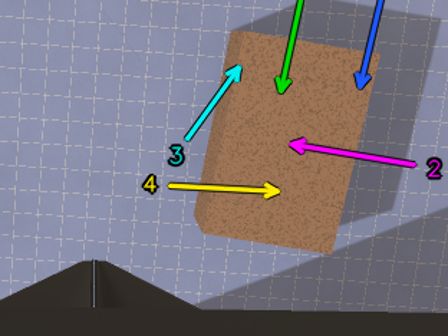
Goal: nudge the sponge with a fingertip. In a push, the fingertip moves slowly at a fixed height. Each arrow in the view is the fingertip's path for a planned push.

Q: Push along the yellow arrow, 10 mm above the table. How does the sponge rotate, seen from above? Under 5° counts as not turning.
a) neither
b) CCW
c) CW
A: b
